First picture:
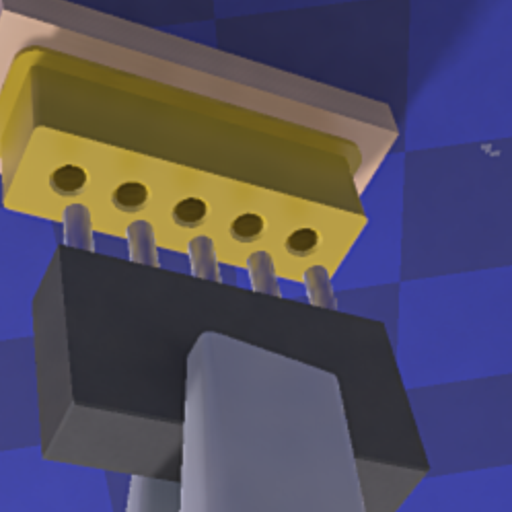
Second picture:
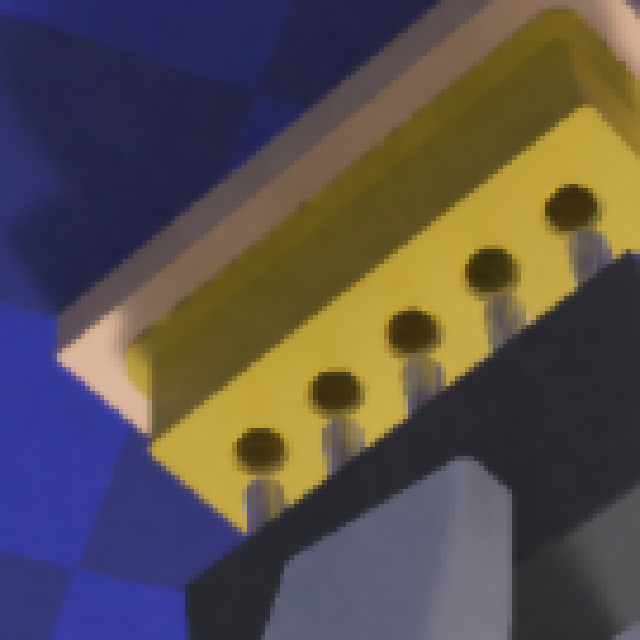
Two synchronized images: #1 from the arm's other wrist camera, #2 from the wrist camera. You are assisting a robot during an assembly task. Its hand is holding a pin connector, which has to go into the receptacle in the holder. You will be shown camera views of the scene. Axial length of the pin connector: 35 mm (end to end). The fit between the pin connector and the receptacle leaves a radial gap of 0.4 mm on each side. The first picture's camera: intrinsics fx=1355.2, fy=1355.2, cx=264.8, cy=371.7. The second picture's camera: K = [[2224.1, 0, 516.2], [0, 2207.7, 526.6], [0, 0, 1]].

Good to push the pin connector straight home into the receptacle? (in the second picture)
Yes. It's lined up and straight, so guide it straight in.
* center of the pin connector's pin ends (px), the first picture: (200, 245)
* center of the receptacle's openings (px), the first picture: (191, 212)
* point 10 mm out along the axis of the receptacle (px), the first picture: (201, 266)
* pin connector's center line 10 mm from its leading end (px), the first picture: (211, 301)
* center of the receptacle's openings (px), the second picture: (412, 334)
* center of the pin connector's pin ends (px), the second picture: (421, 373)
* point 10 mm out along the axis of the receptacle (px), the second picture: (425, 403)
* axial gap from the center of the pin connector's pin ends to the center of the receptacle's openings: 6 mm
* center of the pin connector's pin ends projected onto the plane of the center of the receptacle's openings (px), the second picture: (412, 330)
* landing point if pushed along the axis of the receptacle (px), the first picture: (194, 211)

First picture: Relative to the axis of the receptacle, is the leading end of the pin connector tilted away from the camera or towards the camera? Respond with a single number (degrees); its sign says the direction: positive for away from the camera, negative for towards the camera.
0
